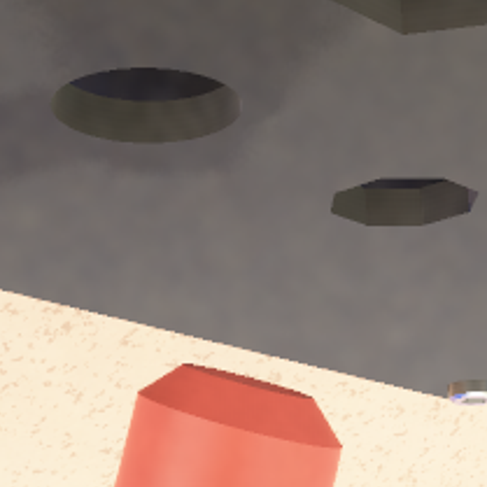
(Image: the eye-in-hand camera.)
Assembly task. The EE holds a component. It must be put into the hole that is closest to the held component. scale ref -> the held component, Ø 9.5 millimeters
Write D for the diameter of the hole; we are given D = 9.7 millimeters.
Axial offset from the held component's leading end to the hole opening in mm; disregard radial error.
13.7 mm
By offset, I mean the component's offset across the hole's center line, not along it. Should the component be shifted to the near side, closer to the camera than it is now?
No
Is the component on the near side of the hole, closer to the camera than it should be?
Yes
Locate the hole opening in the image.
(146, 107)
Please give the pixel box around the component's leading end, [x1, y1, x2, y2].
[183, 363, 313, 398]
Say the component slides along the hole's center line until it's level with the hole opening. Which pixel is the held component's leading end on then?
(242, 102)
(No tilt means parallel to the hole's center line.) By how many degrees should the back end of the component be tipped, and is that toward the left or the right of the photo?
14°, toward the right.
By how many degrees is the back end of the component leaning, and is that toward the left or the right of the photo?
14°, toward the left.
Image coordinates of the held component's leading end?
(248, 380)
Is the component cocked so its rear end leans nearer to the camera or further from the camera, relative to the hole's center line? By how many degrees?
Further, 17°
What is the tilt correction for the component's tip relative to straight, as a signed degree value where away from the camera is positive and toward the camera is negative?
+17°
